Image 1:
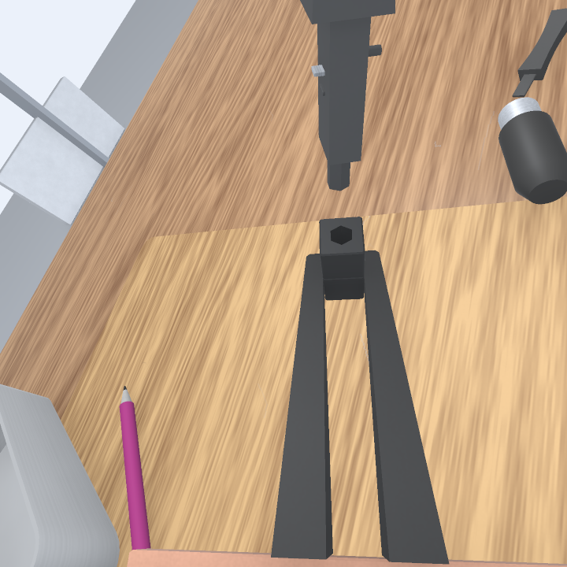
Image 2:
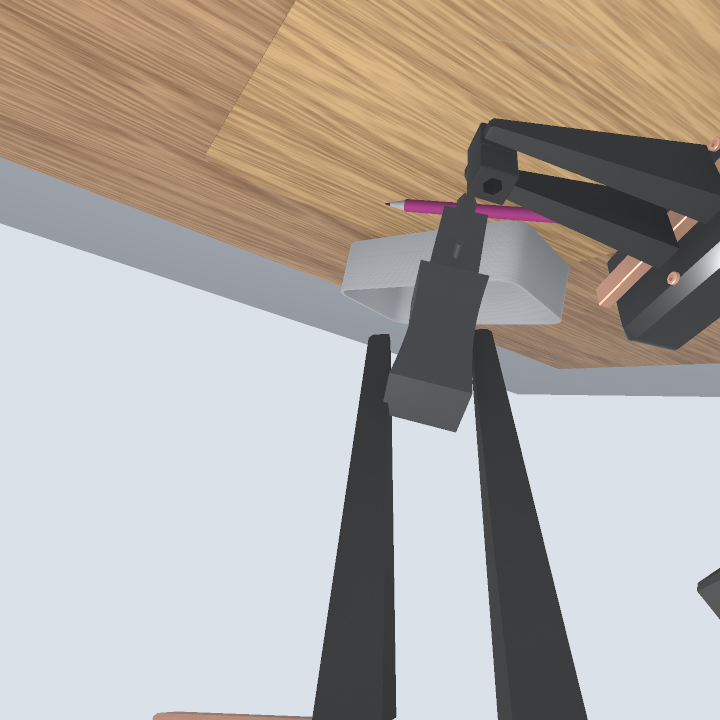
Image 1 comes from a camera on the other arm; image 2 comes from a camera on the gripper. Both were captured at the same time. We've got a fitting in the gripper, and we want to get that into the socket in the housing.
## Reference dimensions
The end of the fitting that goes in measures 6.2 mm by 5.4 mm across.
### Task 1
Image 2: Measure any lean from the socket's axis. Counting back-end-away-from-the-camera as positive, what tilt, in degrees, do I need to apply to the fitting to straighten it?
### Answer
7 degrees
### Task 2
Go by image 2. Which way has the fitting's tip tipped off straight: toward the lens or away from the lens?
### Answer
Away from the lens, by 7°.
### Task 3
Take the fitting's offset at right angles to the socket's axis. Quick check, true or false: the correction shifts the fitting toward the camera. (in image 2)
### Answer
False
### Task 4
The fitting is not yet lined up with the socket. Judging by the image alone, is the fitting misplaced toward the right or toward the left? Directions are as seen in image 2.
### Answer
Toward the left
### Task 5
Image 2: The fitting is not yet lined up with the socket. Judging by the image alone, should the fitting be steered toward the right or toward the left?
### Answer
Toward the right
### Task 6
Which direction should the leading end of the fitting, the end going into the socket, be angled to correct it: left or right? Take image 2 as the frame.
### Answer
left
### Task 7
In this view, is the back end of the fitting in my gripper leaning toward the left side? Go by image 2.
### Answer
Yes
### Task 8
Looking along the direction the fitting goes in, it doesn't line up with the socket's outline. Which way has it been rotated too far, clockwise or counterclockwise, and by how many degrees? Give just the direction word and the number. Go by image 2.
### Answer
counterclockwise 10
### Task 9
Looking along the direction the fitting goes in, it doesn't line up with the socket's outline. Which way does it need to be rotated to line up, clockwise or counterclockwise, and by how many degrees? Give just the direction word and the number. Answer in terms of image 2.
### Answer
clockwise 10
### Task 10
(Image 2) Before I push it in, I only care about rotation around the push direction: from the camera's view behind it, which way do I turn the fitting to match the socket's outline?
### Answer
Clockwise
